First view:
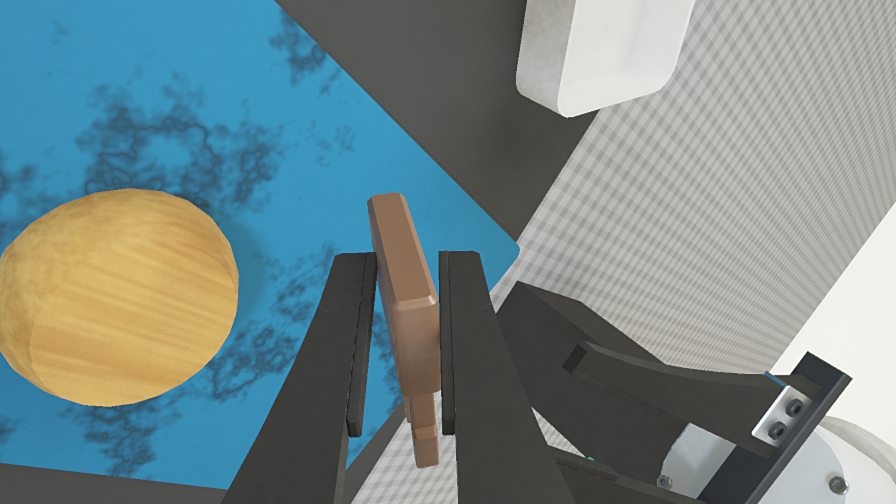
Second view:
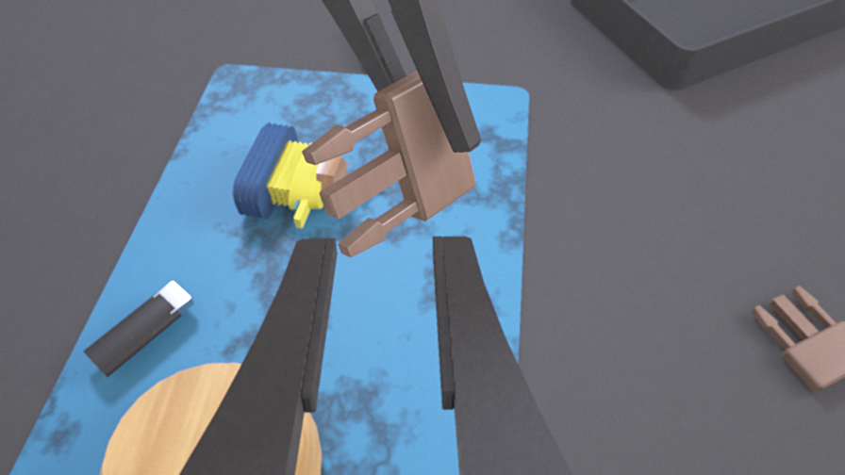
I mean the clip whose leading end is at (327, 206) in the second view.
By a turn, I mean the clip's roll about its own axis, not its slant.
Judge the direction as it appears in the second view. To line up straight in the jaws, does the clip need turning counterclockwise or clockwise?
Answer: counterclockwise
